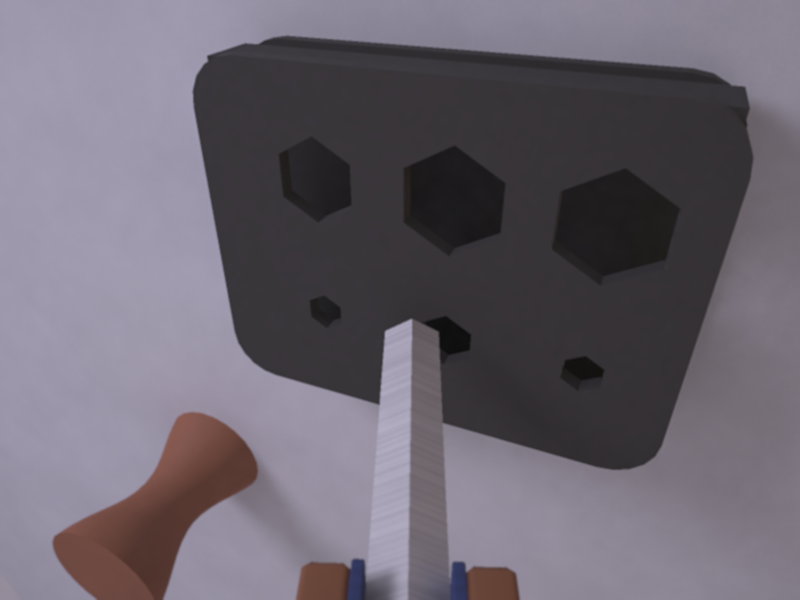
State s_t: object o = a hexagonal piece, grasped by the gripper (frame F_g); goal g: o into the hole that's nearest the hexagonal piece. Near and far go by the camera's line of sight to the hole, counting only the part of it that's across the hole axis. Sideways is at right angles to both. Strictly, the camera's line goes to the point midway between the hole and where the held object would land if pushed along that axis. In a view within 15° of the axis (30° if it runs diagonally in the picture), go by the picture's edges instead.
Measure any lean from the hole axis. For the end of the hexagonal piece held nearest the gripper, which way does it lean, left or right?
right
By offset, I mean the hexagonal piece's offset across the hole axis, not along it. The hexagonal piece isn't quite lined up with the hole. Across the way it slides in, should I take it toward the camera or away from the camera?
away
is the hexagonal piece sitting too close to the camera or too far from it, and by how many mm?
too close to the camera, 2.2 mm
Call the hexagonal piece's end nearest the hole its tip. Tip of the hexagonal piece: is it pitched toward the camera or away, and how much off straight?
Away, 9°
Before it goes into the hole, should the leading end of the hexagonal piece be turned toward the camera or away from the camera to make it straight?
toward
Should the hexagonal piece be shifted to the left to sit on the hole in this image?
No
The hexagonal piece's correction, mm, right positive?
8.0 mm
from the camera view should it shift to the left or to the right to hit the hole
to the right
